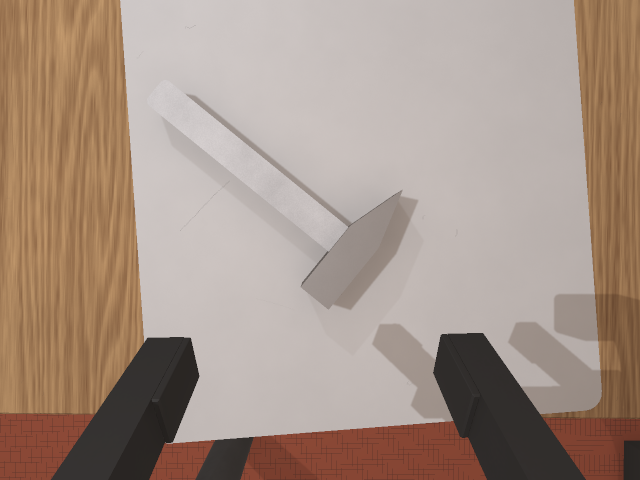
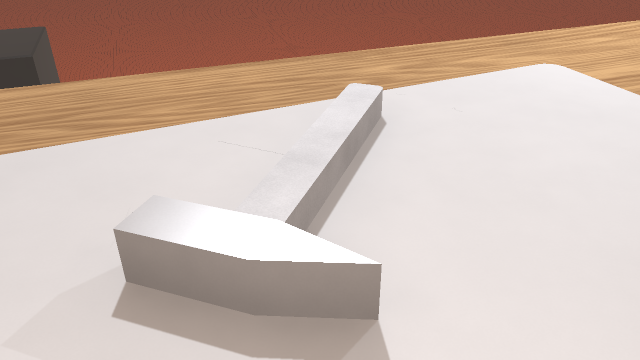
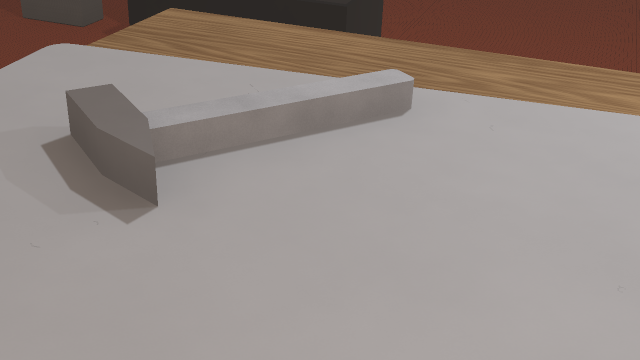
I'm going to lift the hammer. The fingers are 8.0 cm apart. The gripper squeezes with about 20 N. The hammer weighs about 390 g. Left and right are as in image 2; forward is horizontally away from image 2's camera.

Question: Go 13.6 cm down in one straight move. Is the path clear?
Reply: No.
